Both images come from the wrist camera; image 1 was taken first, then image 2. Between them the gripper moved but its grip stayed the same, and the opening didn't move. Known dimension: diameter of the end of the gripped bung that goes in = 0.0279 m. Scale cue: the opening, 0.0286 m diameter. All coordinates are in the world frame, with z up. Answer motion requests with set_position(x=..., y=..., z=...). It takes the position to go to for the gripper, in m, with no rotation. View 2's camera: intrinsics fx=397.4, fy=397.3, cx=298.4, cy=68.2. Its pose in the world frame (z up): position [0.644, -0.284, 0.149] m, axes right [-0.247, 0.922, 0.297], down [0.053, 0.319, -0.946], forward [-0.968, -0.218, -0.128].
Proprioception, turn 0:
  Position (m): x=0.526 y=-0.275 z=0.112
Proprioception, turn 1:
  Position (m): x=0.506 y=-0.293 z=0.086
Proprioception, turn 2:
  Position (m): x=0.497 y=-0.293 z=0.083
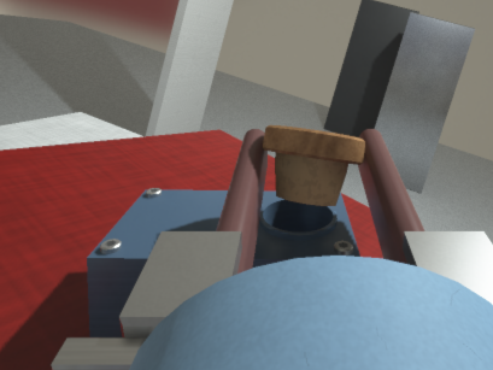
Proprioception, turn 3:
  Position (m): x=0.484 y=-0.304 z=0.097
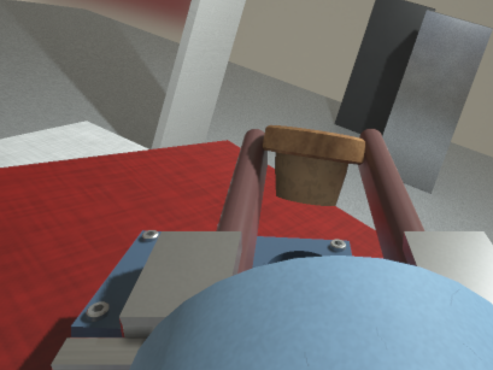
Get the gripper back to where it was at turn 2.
set_position(x=0.497, y=-0.293, z=0.083)
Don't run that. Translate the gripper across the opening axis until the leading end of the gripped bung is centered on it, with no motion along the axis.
set_position(x=0.488, y=-0.303, z=0.097)
